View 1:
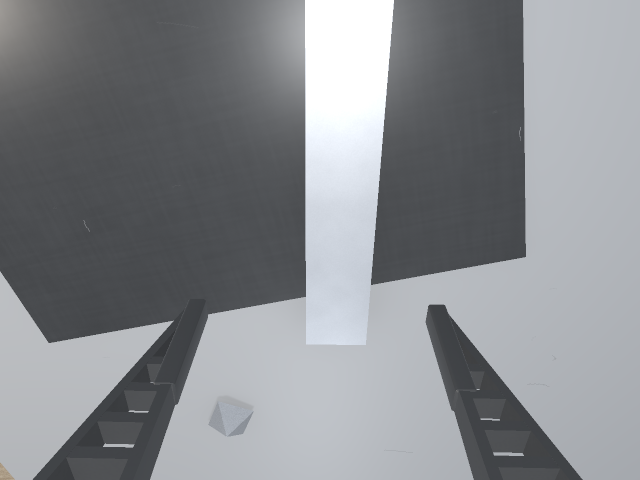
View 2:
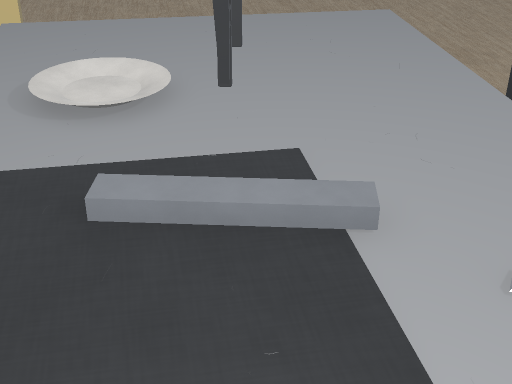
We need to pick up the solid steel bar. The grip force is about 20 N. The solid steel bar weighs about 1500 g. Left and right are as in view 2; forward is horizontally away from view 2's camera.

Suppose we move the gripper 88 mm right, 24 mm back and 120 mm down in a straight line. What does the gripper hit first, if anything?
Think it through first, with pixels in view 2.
Path of the gripper's tip: (231, 64) to (349, 230)
Height above the table: 127 mm to 7 mm
After 135 mm, a finger hits the solid steel bar at (339, 187).
Answer: The solid steel bar
